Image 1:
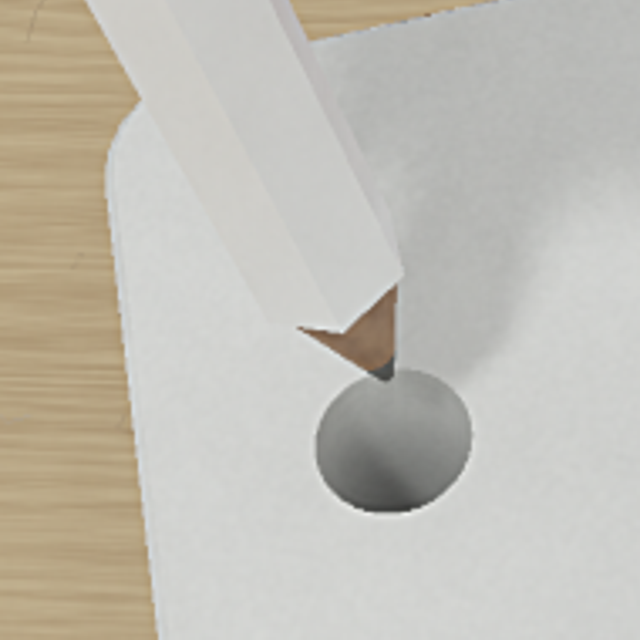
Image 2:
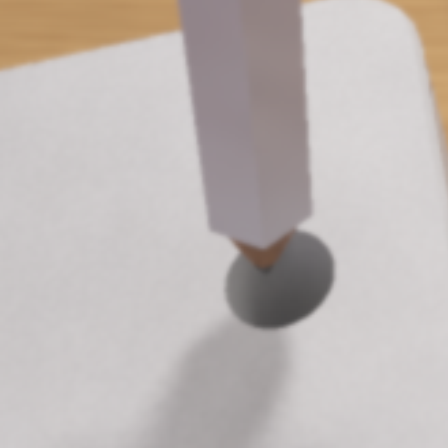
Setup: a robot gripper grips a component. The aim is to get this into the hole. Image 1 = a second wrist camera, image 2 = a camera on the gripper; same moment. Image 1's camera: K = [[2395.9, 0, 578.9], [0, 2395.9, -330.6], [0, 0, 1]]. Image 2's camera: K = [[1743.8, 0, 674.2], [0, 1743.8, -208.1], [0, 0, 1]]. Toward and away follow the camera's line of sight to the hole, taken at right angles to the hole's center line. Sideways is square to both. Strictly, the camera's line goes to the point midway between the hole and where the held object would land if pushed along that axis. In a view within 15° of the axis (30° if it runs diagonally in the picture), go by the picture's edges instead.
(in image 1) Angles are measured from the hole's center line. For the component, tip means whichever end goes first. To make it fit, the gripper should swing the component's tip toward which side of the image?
Left
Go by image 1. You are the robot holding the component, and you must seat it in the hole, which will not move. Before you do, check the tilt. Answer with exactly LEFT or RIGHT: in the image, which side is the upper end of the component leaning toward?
LEFT
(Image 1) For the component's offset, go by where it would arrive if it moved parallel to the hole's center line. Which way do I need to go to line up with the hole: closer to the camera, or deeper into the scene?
Closer to the camera.
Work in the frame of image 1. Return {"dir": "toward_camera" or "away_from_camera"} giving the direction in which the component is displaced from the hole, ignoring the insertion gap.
{"dir": "away_from_camera"}
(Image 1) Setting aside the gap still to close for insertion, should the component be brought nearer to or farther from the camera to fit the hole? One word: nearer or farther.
nearer
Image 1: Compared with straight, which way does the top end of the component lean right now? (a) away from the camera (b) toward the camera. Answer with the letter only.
a
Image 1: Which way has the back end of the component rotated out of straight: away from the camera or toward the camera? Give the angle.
Away from the camera, 4°
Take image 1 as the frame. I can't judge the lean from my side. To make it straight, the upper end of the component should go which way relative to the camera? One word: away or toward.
toward
